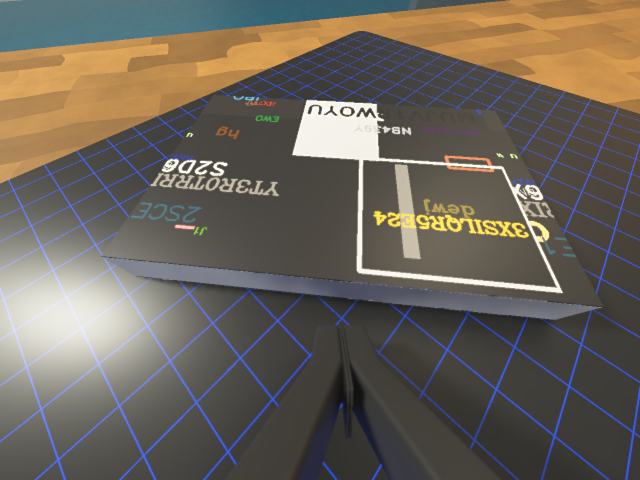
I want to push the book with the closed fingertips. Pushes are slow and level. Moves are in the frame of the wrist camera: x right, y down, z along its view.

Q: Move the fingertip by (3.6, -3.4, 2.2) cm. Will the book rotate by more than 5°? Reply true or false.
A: true
